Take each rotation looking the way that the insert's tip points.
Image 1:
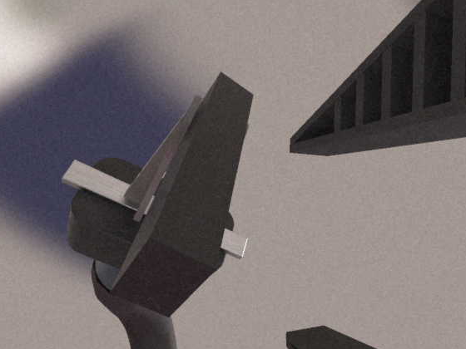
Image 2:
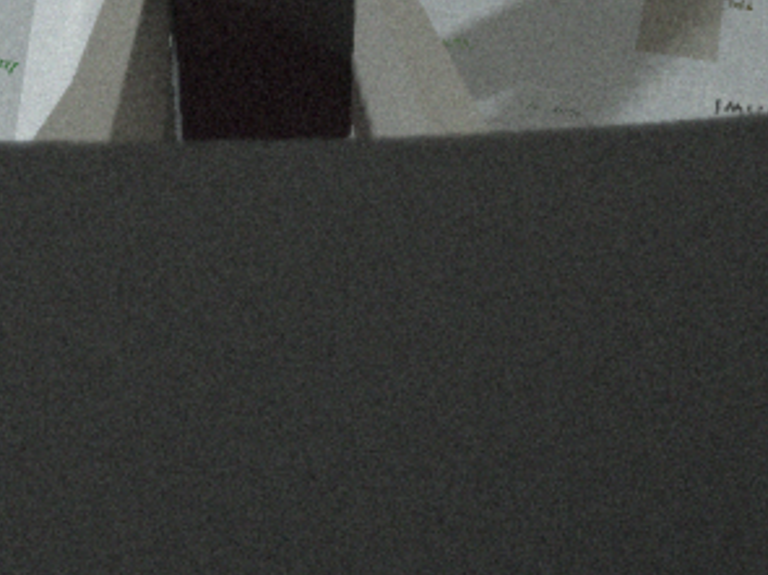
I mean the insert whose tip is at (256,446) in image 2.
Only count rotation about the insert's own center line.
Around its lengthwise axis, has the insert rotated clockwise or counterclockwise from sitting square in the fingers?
counterclockwise
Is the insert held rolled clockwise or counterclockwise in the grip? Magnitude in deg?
counterclockwise, 4.9°
